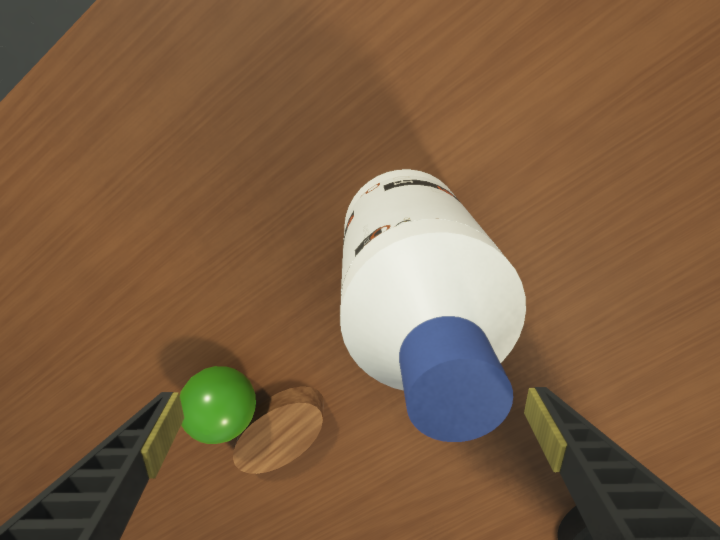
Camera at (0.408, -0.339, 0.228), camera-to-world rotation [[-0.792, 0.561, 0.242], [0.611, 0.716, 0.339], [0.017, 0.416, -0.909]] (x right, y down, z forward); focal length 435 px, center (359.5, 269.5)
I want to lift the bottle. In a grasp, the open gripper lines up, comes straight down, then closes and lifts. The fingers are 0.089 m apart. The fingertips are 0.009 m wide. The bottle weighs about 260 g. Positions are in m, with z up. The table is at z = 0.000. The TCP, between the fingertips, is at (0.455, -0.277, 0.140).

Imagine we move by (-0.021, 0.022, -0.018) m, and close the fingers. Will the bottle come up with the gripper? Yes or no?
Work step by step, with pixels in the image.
Open fingertips: (306, 373) and (601, 369)
Their height above the table: 0.122 m
Way in: clear.
The fingers overlap it by 0.017 m from their tips.
Width at the pads: 0.027 m
Once gripped, the pads press on it head-on.
Weight: about 260 g
Center of mass: (417, 271), 0.003 m horizontally from the middle of where it's gripped
The pads can hold that.
Answer: Yes

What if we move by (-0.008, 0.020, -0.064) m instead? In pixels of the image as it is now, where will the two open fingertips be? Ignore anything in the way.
(291, 315) and (511, 313)

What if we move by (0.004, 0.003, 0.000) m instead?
(178, 418) and (517, 413)

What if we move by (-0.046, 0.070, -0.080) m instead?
(430, 327) and (625, 325)

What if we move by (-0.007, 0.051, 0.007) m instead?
(328, 520) and (644, 514)
